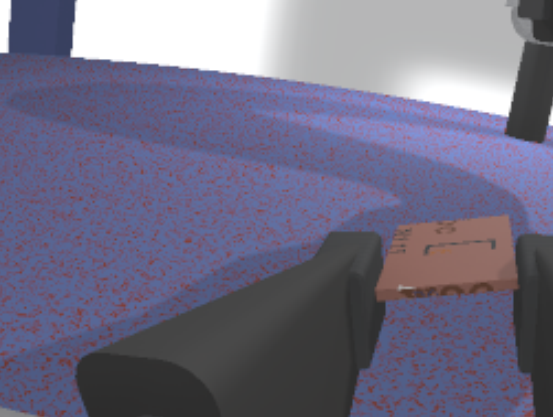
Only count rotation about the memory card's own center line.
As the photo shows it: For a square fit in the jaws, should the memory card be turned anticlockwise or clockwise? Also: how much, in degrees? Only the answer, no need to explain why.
7 deg clockwise
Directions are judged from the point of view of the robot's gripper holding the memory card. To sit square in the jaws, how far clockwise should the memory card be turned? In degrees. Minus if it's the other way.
7
